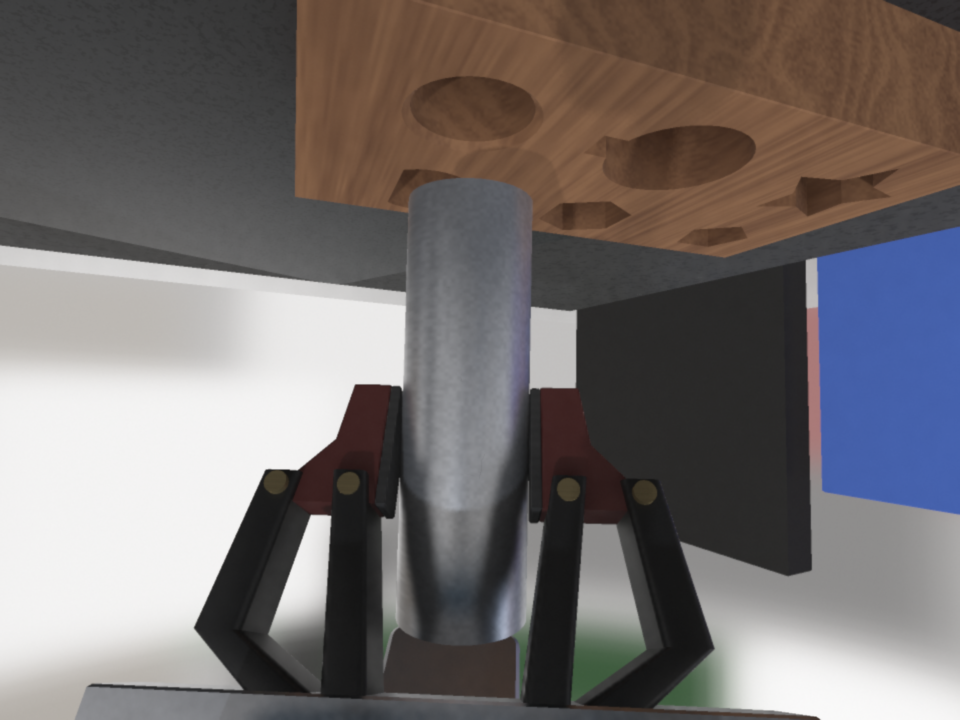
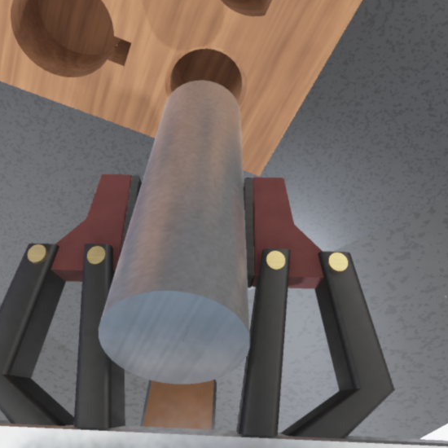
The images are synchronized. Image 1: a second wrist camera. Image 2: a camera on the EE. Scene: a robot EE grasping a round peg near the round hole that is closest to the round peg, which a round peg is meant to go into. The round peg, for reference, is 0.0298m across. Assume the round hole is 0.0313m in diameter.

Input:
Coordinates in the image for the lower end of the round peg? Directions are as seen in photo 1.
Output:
[470, 203]

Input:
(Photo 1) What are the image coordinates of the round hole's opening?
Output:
[472, 119]

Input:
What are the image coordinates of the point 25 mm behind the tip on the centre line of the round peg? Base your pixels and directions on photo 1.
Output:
[468, 305]

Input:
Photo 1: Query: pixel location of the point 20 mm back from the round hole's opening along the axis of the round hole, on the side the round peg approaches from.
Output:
[470, 196]

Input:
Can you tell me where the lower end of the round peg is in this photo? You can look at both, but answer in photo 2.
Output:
[202, 116]

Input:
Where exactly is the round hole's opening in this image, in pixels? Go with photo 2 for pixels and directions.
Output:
[205, 85]

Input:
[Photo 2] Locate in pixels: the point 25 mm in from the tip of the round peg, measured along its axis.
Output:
[197, 150]

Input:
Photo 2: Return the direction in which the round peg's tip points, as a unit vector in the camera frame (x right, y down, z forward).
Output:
[0.04, -0.53, 0.84]

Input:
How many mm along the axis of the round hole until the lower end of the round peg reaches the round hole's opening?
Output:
22.8 mm

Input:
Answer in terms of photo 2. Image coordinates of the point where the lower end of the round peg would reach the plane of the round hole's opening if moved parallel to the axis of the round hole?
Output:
[205, 92]

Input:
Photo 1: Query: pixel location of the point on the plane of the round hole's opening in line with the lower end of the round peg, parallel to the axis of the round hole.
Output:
[473, 112]

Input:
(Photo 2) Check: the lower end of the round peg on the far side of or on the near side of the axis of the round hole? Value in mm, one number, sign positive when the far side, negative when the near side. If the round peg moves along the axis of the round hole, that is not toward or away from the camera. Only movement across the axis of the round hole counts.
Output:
3.0

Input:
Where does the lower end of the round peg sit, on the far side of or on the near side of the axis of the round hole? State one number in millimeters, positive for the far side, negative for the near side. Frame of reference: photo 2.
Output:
3.0

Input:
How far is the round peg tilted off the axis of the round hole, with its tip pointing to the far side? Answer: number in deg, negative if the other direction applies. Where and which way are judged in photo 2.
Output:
0
